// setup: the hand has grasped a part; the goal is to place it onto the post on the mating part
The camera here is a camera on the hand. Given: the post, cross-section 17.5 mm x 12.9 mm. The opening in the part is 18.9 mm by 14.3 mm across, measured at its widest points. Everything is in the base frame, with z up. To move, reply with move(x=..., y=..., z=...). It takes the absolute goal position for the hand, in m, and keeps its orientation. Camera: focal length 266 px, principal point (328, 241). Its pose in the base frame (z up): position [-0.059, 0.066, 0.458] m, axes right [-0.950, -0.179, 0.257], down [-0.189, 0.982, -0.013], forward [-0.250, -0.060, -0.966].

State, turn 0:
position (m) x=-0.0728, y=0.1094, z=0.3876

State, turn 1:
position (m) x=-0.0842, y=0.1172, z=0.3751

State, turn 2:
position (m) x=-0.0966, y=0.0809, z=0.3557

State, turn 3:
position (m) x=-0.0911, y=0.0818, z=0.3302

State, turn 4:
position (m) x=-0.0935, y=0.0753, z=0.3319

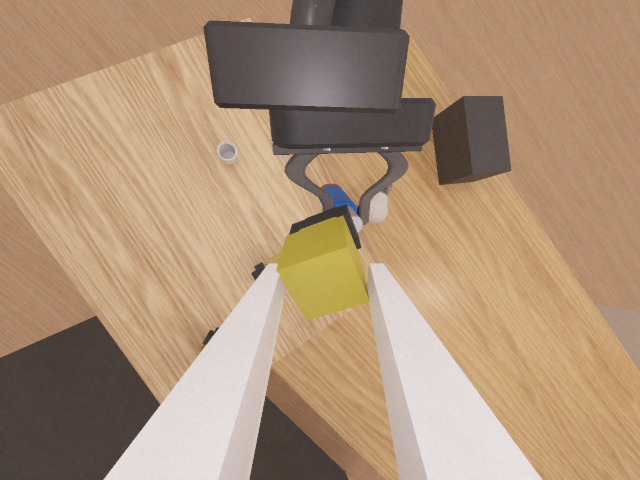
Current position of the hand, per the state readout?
x=-0.0935, y=0.0753, z=0.3319
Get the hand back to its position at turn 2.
move(x=-0.0966, y=0.0809, z=0.3557)
